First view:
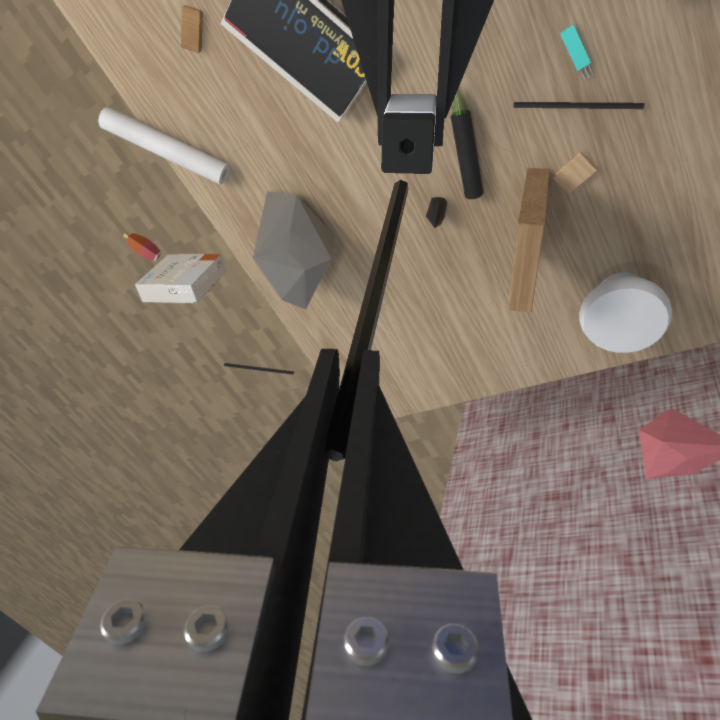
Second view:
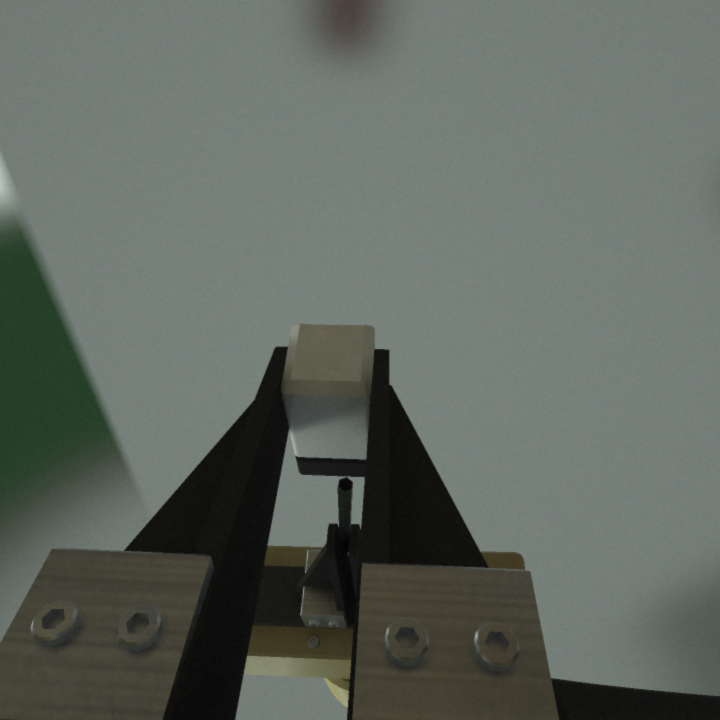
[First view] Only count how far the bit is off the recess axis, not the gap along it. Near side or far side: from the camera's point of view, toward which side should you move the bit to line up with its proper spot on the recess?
Near side
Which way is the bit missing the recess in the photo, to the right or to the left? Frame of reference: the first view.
It's missing it to the right.
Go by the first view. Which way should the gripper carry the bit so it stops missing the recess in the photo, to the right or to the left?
It should carry it to the left.
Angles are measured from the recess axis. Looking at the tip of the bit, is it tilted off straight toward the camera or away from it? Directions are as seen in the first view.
Toward
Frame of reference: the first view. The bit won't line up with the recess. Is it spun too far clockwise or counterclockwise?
It's spun 7° too far counterclockwise.
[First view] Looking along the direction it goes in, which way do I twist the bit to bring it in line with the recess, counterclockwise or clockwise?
Twist it 7° clockwise.
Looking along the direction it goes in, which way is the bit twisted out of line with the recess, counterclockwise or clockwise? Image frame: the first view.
It's twisted 7° counterclockwise out of line.
